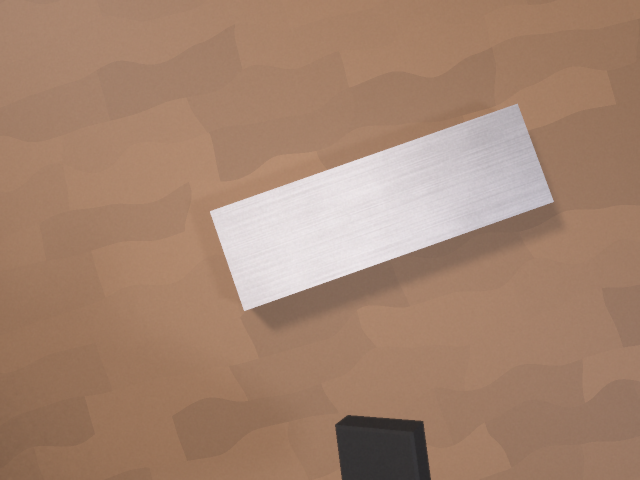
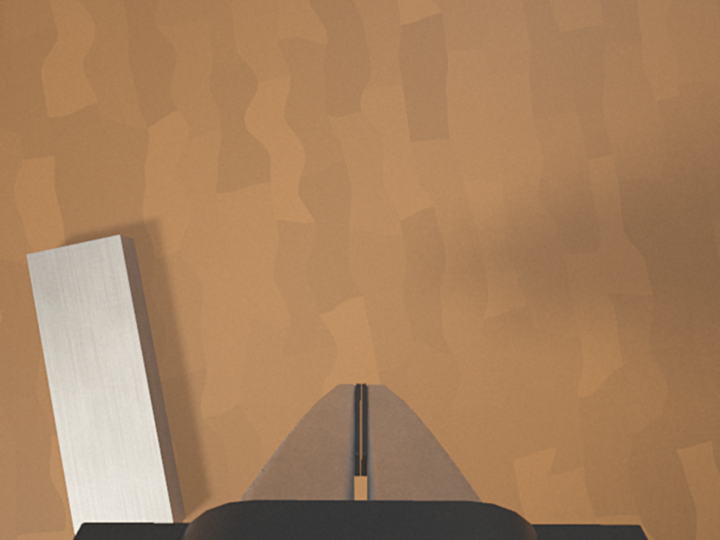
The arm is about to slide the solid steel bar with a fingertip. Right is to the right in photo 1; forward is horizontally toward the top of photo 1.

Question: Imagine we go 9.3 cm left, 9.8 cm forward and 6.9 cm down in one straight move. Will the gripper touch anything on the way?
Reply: Yes
